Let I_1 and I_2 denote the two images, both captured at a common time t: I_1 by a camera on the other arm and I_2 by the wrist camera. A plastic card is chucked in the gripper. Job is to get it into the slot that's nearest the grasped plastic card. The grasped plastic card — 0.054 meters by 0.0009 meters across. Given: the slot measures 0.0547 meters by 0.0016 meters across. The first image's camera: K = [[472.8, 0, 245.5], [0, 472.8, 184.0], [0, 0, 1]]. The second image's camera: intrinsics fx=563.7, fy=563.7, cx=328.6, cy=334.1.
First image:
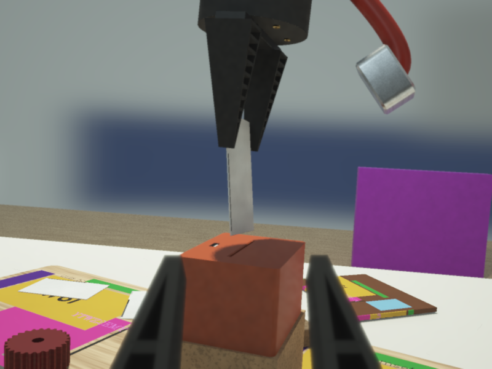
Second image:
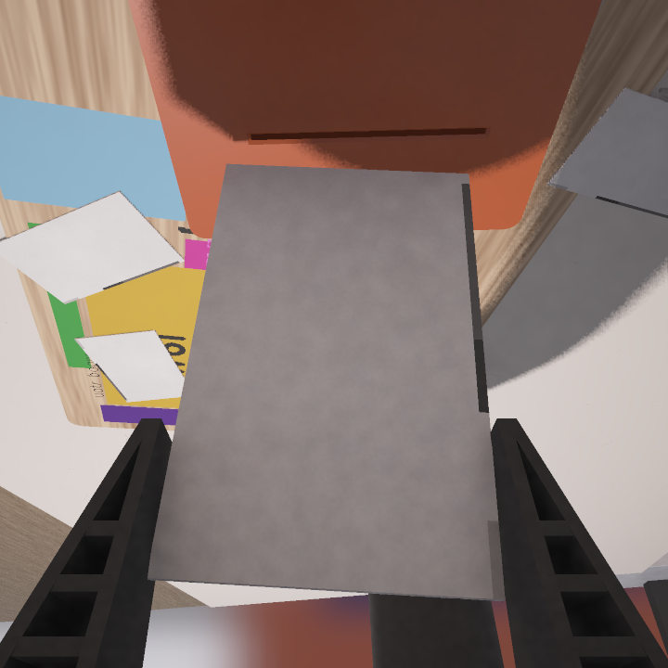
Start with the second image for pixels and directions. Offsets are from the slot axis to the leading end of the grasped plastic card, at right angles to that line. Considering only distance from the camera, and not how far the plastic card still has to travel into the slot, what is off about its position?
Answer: It is too far from the camera
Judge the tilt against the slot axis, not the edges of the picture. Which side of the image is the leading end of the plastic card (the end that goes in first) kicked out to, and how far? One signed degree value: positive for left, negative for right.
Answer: -7°
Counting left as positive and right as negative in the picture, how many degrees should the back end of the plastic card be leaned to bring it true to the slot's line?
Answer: -7°
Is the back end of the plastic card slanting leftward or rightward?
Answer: It slants leftward.
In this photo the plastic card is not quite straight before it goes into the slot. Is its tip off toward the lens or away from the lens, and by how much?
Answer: Toward the lens, 6°
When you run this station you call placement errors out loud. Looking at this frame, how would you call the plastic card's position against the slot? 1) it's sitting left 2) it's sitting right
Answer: 1
